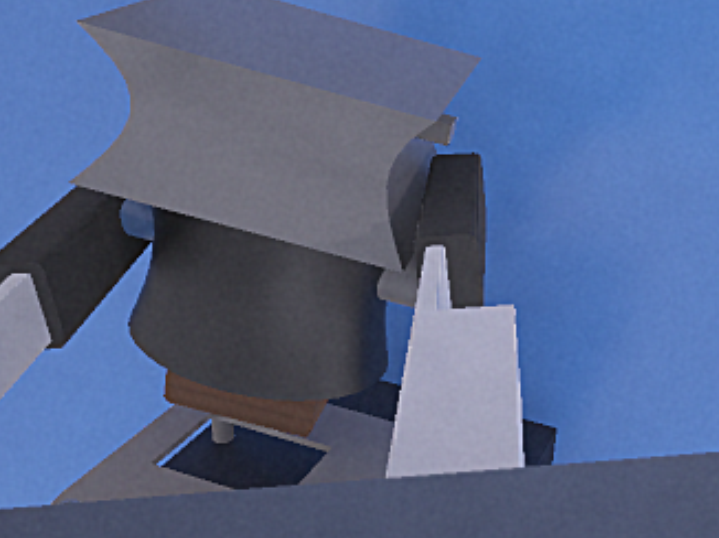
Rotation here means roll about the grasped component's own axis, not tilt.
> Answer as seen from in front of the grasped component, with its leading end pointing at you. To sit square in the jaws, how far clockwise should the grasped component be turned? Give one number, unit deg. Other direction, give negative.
8

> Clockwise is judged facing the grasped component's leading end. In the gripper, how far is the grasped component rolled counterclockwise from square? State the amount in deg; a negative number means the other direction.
8

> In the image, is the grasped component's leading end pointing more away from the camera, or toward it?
Away
